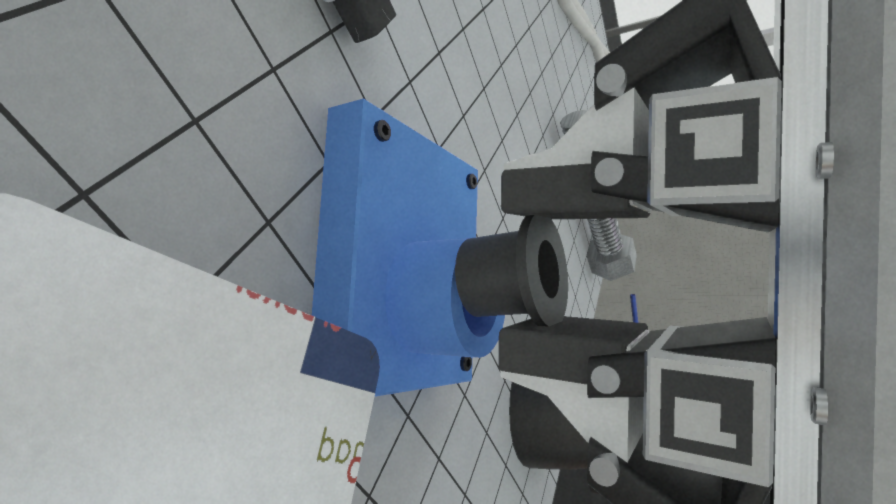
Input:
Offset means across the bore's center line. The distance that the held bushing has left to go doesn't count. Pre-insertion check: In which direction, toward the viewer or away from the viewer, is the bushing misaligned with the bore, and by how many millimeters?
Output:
Toward the viewer, 4 mm
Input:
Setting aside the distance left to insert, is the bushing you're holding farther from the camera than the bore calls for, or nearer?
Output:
Nearer
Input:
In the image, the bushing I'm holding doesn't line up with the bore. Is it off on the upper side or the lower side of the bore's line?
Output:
upper
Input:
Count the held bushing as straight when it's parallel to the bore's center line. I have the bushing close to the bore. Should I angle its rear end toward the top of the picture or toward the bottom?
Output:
Bottom
